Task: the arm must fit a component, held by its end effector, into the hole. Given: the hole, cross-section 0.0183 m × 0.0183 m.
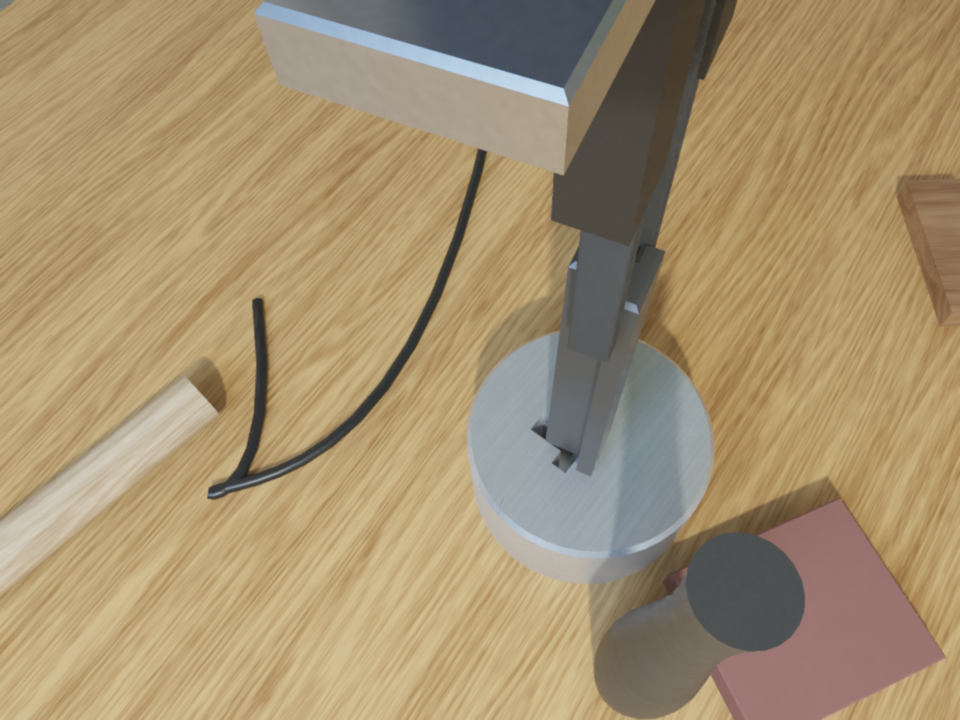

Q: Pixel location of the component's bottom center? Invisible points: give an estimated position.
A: (574,443)

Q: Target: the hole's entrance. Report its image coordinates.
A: (559,436)

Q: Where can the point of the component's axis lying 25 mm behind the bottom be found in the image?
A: (582,410)

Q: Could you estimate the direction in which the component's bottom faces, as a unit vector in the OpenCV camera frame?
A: [0.02, 0.49, 0.87]

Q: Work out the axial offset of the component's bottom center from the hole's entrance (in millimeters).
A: 3.4

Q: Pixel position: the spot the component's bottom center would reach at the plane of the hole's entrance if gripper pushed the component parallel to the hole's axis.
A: (574,447)

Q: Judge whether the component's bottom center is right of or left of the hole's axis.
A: Right

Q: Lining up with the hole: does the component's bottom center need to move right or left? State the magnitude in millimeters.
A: 5.4 mm left

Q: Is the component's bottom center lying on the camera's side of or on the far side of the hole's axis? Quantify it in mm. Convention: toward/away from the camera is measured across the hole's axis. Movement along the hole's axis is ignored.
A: 3.1 mm to the camera's side

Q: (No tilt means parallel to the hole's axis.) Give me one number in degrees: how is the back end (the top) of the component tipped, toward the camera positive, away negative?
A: -2°

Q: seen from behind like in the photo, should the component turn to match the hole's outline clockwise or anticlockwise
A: clockwise
